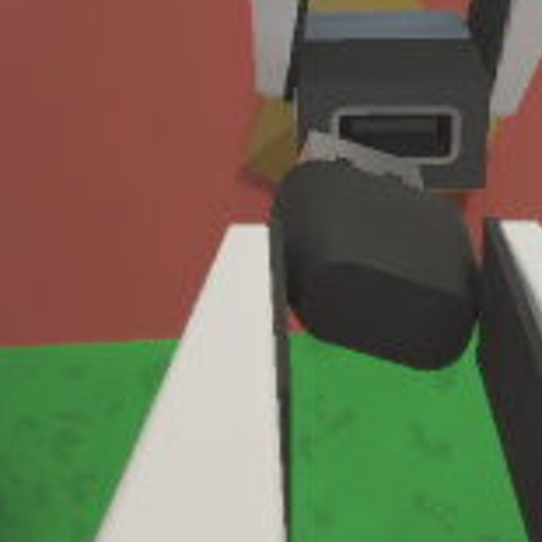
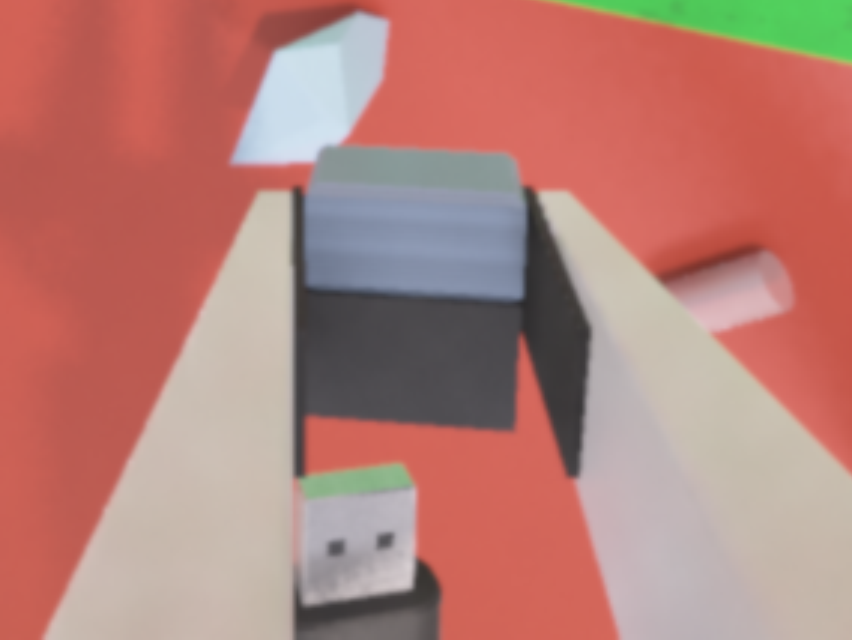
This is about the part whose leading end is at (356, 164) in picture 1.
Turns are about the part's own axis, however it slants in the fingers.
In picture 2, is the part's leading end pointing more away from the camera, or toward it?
Toward
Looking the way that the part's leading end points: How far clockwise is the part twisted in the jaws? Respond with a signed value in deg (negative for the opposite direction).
20
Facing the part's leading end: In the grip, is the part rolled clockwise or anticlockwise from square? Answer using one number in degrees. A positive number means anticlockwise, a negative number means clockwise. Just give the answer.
20
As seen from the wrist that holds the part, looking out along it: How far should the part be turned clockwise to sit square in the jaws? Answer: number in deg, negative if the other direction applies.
-20
